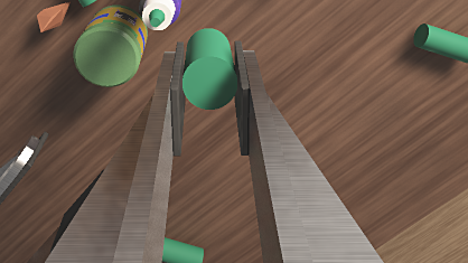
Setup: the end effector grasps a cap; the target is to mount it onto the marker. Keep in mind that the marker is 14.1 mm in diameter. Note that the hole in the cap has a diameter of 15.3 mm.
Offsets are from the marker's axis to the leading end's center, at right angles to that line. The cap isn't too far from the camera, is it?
Yes, it is.
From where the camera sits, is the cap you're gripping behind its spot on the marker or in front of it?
Behind
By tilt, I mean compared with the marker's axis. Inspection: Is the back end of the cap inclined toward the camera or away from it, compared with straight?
The back end is inclined 8.9° toward the camera.
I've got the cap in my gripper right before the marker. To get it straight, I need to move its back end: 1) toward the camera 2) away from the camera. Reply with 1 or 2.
2
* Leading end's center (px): (208, 49)
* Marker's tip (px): (155, 22)
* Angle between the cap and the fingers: 8.9 degrees
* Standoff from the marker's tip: 9.3 mm
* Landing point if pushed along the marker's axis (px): (208, 40)
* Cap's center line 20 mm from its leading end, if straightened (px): (208, 72)
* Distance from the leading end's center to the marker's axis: 23.3 mm
